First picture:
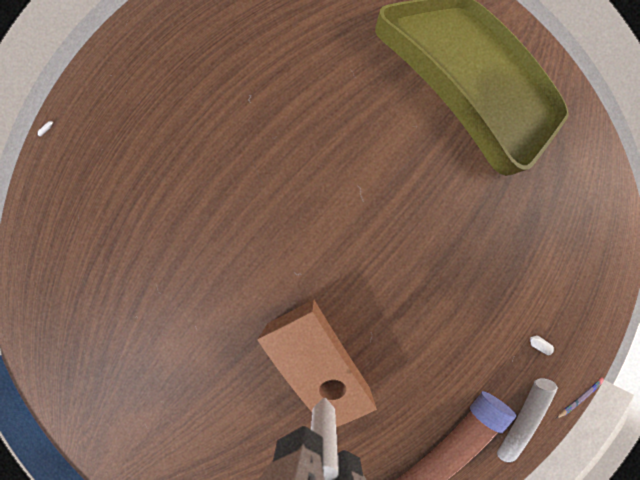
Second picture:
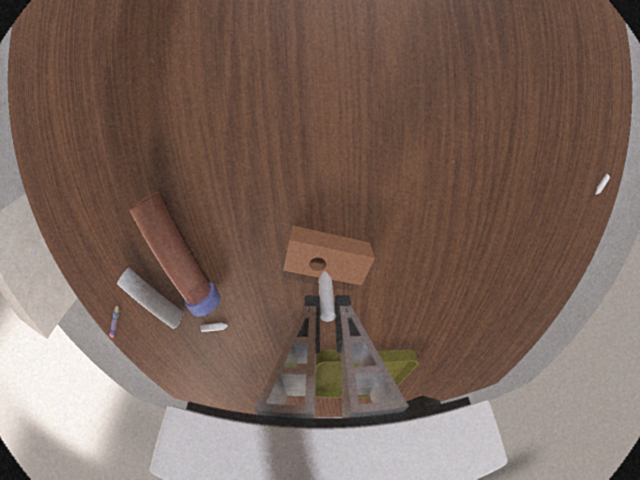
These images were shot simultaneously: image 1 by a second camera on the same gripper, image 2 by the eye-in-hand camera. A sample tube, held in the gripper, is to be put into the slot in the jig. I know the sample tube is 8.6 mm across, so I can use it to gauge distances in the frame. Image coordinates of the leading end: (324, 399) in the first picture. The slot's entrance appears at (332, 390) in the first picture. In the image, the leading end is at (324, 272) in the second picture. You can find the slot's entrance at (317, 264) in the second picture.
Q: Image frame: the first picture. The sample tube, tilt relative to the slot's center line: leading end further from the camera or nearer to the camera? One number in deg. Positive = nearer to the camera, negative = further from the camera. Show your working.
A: If it were straight, the sample tube would be seen about 39° from end-on
It's seen about 38° from end-on
Its rear end leans 39 - 38 = 1° nearer to the camera, so its leading end points further from the camera
Final answer: -1
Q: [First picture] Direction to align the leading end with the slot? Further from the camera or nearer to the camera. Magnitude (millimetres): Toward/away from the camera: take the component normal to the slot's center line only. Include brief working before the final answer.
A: The first picture: leading end at (324, 399), slot at (332, 390)
The second picture: leading end at (324, 272), slot at (317, 264)
Let g be the gap along the axis, d the offset away from the first picture's camera, and s the offset to the right in the first picture
s ≈ -4.0 mm
In the first picture it looks 3.9 mm out along the axis: 0.6 g + 0.8 d + 0.02 s = 3.9
In the second picture it looks 5.4 mm out along the axis: 0.62 g - 0.51 d + 0.6 s = 5.4
Solving: g = 10.3 mm, d = -2.8 mm
Final answer: 2.8 mm further
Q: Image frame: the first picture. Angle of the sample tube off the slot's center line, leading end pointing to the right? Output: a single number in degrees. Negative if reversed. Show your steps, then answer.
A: Leading end at (324, 399)
20 mm back along its center line: (323, 431)
If it were straight, that would be at (324, 432)
The difference has a component of 1.3 px to the left
At about 2.92 px/mm, that's 1.3 / 2.92 = 0.4 mm
Its rear end leans asin(0.4 / 20) = 1° that way, so its leading end points to the right
Final answer: 1
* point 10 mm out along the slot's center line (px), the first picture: (333, 403)
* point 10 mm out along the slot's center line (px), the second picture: (317, 273)
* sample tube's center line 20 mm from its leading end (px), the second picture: (326, 292)
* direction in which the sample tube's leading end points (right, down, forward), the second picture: [-0.03, -0.53, 0.85]
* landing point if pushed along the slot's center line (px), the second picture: (324, 263)
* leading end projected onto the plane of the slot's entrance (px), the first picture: (323, 386)
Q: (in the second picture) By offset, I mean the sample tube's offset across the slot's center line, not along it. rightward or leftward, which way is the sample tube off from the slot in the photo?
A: rightward
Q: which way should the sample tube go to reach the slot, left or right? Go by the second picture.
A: left
